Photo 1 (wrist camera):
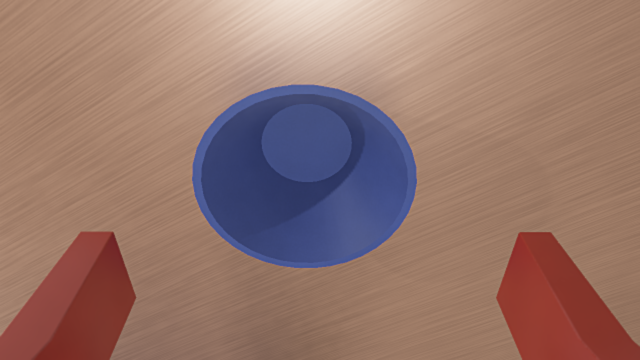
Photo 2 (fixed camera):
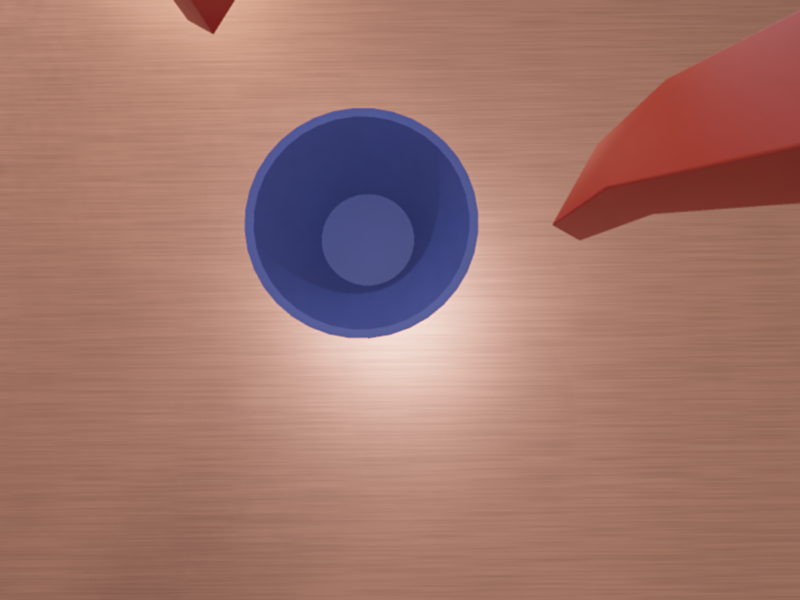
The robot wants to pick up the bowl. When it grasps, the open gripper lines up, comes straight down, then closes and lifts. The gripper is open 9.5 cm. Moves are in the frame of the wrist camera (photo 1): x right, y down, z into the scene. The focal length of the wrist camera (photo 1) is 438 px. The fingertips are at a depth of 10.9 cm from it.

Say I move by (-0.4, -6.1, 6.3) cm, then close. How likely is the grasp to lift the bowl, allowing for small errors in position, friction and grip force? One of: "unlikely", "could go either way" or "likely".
could go either way

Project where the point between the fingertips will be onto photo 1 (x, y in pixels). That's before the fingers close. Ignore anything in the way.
(308, 80)

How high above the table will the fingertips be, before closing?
1.8 cm

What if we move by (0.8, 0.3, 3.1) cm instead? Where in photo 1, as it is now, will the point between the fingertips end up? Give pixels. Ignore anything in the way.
(342, 257)

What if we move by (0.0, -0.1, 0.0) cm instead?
(316, 262)
